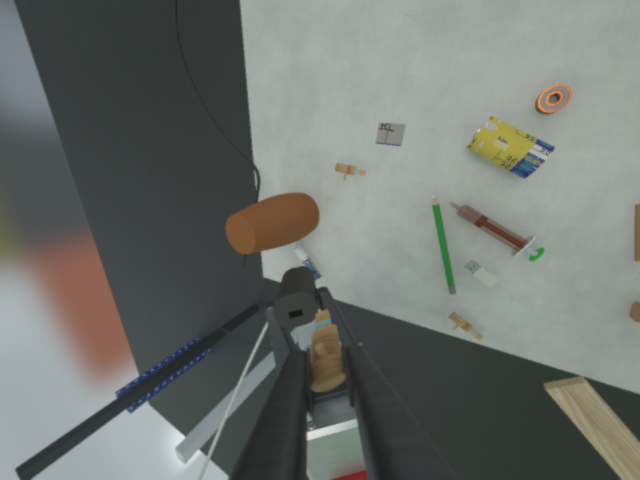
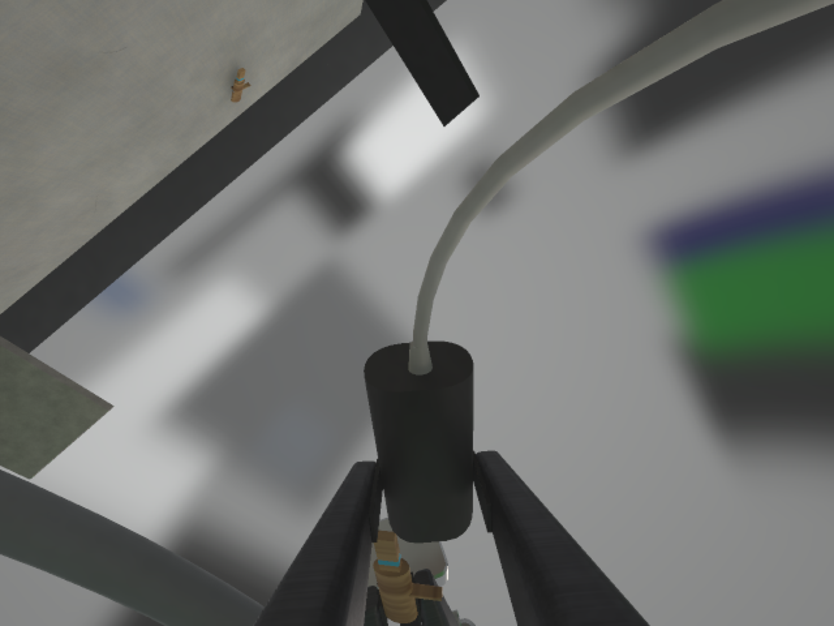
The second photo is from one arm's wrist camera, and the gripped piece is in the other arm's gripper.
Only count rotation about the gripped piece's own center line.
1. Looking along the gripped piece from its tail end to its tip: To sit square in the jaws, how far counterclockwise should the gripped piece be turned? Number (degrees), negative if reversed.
-21.4
